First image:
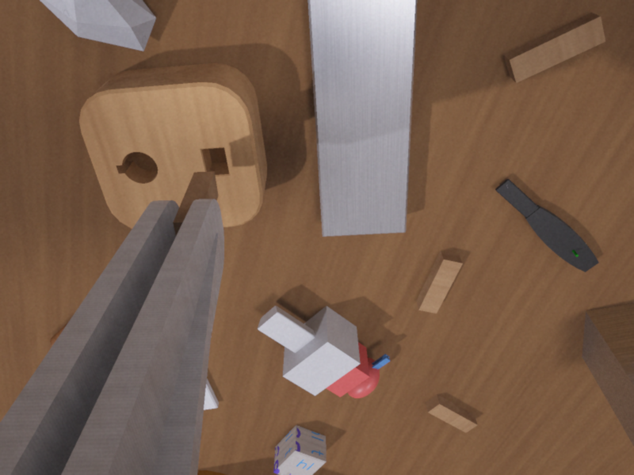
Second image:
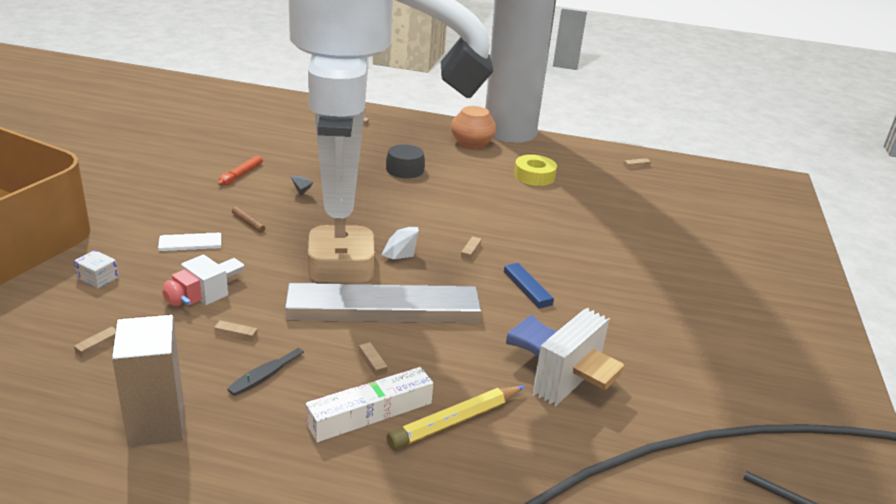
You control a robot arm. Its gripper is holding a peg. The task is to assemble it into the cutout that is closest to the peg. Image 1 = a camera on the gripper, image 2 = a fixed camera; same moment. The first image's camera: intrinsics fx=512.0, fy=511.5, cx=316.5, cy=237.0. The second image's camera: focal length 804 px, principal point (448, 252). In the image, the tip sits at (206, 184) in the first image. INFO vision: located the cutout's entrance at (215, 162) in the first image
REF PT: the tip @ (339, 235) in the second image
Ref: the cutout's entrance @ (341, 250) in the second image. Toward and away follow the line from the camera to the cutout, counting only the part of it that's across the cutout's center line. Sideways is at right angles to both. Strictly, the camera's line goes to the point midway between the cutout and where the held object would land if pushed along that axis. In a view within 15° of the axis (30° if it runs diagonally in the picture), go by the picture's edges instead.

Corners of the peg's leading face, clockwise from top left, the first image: (194, 172), (214, 171), (218, 195), (198, 196)
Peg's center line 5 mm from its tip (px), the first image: (203, 192)
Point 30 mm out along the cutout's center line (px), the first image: (196, 216)
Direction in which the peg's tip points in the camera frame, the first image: [-0.01, -0.56, 0.83]
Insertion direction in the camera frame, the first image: [-0.01, -0.56, 0.83]
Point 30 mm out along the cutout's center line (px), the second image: (341, 213)
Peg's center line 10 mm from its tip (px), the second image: (340, 223)
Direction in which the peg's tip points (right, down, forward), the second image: [-0.08, 0.85, 0.52]
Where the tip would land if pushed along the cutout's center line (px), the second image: (339, 249)
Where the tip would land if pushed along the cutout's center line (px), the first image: (213, 165)

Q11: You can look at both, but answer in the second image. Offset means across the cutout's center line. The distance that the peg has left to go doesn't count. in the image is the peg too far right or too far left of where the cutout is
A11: too far left

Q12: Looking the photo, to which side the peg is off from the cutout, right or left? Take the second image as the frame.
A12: Left

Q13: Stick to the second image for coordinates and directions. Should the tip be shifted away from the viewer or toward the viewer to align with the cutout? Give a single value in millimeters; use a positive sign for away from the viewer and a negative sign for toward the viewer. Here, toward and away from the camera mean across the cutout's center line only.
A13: -1

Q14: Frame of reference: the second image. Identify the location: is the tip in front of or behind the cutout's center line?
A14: Behind
